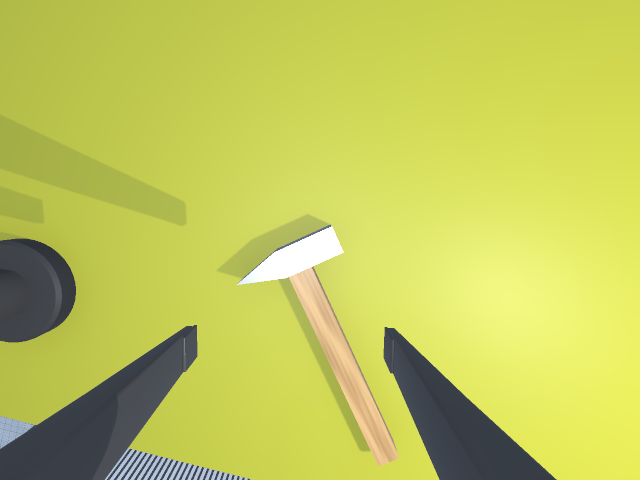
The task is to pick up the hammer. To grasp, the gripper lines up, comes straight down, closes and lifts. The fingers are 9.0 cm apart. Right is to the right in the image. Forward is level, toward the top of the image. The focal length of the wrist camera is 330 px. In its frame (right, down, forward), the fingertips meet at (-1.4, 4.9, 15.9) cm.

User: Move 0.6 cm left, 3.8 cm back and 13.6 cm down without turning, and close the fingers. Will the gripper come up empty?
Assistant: No

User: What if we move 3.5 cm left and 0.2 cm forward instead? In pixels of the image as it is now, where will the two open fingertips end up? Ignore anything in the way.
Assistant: (123, 337) and (311, 338)

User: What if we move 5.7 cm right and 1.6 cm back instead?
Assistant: (315, 371) and (497, 373)
